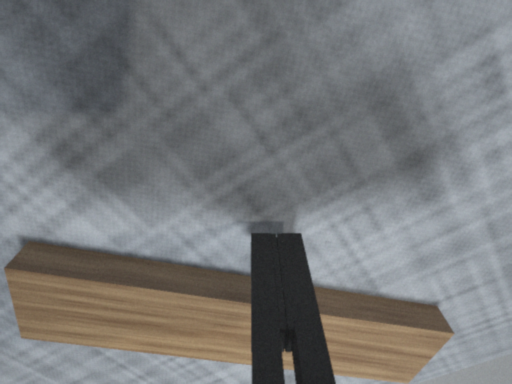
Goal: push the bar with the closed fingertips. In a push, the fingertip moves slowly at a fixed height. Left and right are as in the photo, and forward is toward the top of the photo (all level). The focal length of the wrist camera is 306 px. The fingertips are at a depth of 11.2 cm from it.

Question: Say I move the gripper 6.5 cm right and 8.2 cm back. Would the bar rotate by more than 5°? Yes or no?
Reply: Yes

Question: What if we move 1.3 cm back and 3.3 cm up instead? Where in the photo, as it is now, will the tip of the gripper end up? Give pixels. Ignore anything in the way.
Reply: (282, 353)

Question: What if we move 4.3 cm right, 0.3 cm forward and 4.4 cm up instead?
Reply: (468, 352)
